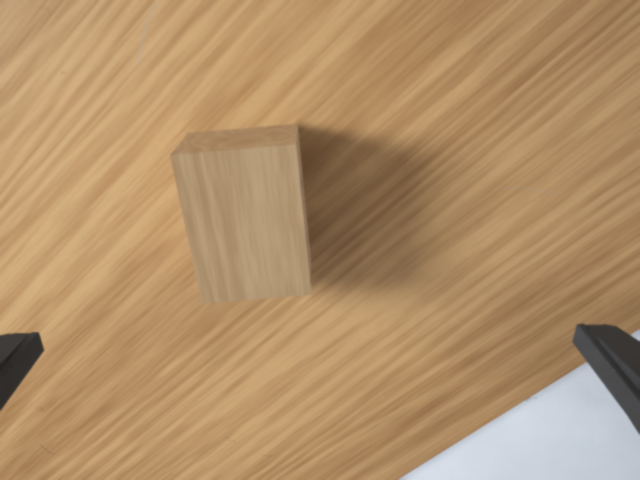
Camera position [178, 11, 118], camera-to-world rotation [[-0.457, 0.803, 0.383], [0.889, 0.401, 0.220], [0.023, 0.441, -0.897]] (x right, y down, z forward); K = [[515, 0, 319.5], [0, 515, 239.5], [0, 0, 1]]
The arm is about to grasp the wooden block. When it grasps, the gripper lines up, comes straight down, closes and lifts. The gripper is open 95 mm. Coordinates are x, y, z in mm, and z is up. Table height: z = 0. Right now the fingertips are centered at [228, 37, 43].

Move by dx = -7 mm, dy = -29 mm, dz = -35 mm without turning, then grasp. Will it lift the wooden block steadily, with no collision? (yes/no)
yes

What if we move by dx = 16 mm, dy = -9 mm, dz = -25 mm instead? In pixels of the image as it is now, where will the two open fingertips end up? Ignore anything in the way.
[34, 309] and [446, 303]

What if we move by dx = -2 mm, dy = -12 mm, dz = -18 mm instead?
[24, 256] and [492, 250]
